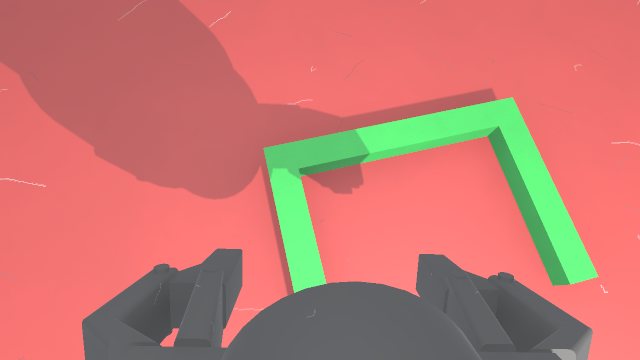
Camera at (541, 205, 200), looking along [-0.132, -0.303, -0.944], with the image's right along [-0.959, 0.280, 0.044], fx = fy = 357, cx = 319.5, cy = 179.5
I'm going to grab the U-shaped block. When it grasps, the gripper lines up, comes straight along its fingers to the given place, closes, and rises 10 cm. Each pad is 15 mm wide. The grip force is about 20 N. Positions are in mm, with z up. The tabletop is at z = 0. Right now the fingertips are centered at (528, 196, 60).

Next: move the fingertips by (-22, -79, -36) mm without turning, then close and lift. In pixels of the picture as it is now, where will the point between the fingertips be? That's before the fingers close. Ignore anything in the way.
(323, 124)

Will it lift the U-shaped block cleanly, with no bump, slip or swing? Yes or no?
No
